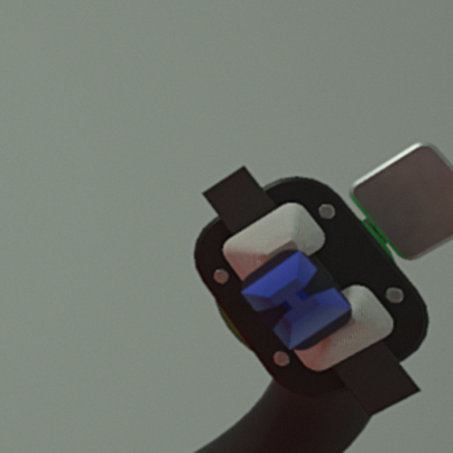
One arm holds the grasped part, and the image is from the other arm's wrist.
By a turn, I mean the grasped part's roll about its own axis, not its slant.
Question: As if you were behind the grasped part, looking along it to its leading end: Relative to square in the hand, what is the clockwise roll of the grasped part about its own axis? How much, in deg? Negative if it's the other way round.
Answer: 4
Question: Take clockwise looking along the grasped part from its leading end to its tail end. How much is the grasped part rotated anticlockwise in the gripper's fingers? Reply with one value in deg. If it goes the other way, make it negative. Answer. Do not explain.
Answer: 4
